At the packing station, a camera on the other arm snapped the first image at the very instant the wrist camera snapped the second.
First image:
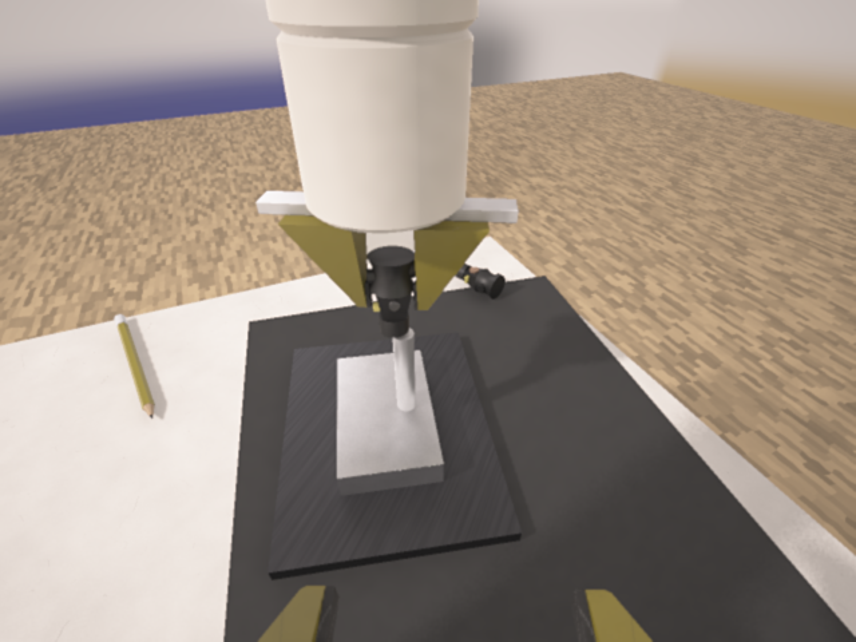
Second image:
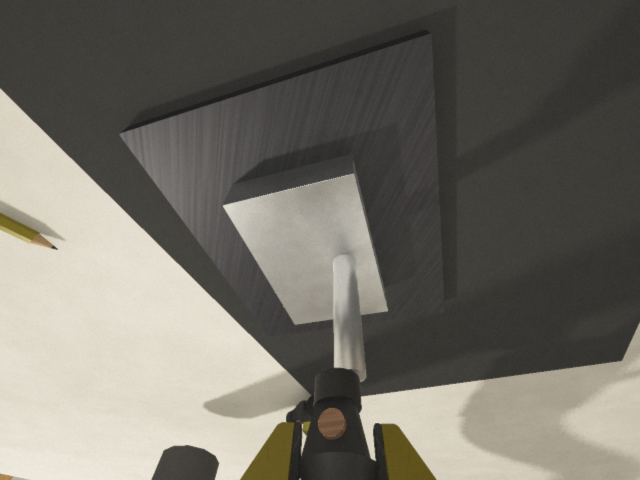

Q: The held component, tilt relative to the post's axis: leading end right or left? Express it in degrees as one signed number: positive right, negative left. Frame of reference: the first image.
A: -0.8
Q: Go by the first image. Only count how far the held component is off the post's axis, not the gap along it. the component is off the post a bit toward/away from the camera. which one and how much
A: away, 1.8 mm
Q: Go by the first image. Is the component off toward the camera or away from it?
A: away
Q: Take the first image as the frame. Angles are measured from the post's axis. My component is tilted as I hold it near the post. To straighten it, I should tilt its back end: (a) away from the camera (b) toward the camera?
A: b
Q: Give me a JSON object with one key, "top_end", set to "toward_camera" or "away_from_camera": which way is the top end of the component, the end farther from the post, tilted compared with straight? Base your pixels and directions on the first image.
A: {"top_end": "away_from_camera"}
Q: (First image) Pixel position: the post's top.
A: x=403, y=333
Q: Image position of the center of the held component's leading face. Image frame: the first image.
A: x=394, y=329
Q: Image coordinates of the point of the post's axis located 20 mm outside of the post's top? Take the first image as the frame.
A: x=401, y=303
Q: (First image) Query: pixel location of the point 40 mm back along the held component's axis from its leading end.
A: x=391, y=261
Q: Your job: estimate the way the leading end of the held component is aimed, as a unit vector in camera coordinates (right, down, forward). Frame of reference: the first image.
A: [0.00, 0.83, 0.55]
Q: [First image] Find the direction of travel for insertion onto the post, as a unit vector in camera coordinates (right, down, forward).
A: [0.00, 0.78, 0.62]
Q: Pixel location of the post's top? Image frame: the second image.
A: x=350, y=376
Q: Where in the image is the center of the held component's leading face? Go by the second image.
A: x=337, y=379
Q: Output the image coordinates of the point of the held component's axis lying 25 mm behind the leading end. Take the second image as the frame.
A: x=338, y=464
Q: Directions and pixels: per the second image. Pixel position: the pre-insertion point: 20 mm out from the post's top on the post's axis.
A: x=353, y=442
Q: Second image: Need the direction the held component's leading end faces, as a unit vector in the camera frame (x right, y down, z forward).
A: [0.03, -0.59, 0.80]
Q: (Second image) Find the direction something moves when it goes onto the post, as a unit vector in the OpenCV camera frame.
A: [0.03, -0.66, 0.75]
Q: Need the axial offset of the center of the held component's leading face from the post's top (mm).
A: 1.5 mm
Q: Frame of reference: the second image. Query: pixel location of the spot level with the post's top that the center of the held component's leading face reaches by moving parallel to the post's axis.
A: x=337, y=375
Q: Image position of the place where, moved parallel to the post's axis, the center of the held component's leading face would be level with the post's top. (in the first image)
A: x=394, y=331
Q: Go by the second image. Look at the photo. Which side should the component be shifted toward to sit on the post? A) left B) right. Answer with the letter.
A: B
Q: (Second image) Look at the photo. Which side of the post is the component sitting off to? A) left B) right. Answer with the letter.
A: A
